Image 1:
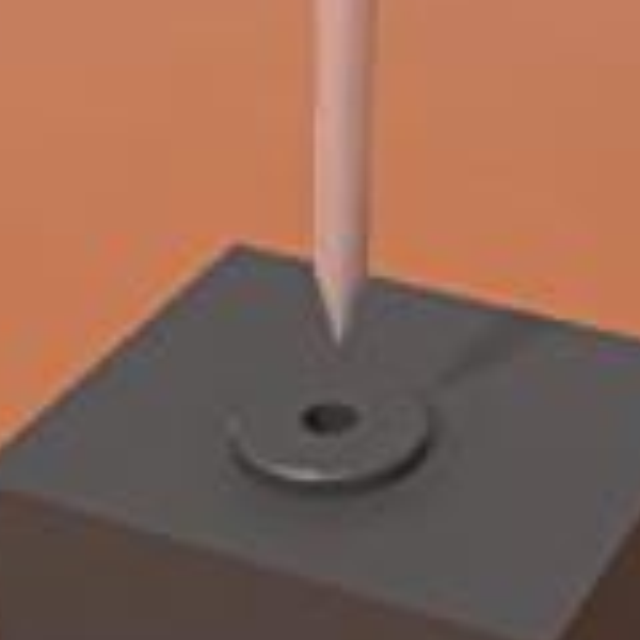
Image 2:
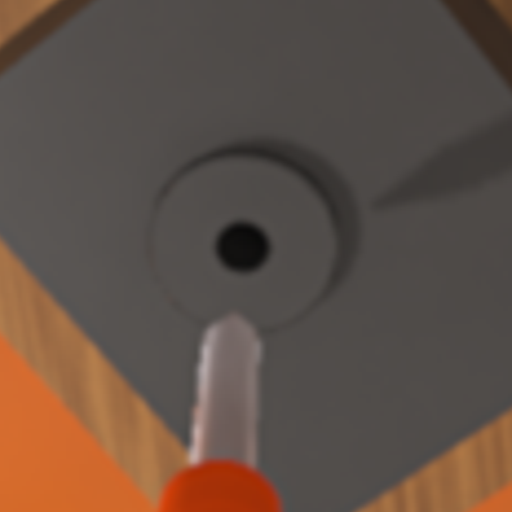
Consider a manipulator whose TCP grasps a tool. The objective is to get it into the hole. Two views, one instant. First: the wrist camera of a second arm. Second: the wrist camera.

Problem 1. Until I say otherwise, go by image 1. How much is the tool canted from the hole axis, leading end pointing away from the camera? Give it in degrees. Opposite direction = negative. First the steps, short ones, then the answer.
If it were straight, the tool would be seen about 59° from end-on
It's seen about 61° from end-on
Its back end leans 61 - 59 = 2° further from the camera, so its leading end points nearer to the camera
Answer: -2
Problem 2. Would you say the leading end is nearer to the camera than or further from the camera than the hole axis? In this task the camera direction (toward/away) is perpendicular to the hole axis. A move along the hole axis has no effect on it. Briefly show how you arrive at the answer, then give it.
Image 1: leading end at (340, 339), hole at (329, 418)
Image 2: leading end at (234, 315), hole at (242, 247)
Let g be the gap along the axis, d the offset away from image 1's camera, and s the offset to the right in image 1
s ≈ 1.1 mm
In image 1 it looks 6.8 mm out along the axis: 0.83 g + 0.55 d = 6.8
In image 2 it looks 6.2 mm out along the axis: 0.35 g - 0.92 d + 0.15 s = 6.2
Solving: g = 10.0 mm, d = -2.7 mm
Answer: nearer
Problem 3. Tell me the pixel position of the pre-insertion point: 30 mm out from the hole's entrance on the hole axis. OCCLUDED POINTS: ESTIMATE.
(318, 118)
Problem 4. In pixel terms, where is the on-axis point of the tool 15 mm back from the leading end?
(343, 183)
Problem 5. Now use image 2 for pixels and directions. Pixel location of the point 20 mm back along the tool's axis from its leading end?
(227, 404)
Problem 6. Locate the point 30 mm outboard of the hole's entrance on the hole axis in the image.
(212, 374)
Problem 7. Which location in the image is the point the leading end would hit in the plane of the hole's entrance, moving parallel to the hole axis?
(243, 276)
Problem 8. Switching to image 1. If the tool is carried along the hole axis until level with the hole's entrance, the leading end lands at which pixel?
(343, 435)
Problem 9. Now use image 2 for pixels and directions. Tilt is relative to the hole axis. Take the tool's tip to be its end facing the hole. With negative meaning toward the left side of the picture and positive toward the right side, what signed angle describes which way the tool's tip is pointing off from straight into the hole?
-3°
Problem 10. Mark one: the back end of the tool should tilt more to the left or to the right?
left
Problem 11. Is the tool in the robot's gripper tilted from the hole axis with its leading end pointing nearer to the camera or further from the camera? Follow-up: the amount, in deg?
2 deg further
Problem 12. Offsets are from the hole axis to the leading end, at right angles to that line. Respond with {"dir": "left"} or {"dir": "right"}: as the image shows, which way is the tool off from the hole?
{"dir": "right"}
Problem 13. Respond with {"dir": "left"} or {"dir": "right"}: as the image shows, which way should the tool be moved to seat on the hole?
{"dir": "left"}
